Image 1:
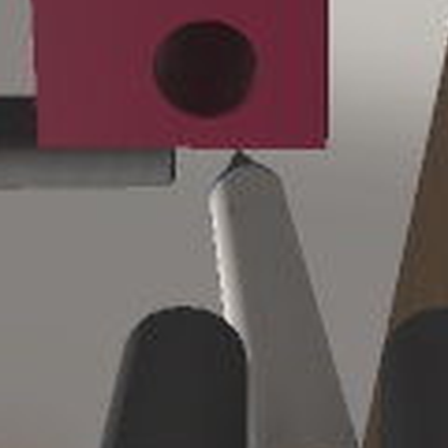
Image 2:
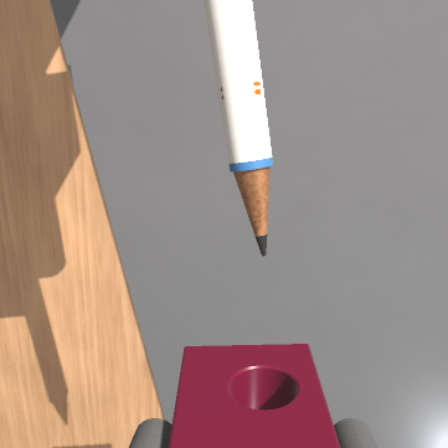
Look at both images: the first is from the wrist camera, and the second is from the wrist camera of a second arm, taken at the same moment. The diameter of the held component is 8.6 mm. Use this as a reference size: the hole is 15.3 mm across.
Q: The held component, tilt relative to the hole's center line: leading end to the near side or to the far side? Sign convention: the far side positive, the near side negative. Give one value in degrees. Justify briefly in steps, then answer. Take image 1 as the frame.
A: Leading end at [238, 153]
50 mm back along its center line: [270, 308]
If it were straight, that would be at [208, 382]
The difference has a component of 76.6 px to the near side
At about 9.36 px/mm, that's 76.6 / 9.36 = 8.2 mm
Its rear end leans asin(8.2 / 50) = 9° that way, so its leading end points to the far side
Answer: 9
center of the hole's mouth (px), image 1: [207, 69]
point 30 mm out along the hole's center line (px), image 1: [189, 157]
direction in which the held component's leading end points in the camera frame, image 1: [-0.13, -0.13, 0.98]
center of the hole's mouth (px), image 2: [263, 386]
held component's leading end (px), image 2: [264, 255]
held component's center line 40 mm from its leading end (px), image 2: [234, 45]
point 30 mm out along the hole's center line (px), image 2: [266, 259]
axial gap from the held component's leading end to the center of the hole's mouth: 28.5 mm
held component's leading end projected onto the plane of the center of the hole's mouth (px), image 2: [261, 369]
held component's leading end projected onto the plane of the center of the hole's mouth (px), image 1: [249, 69]
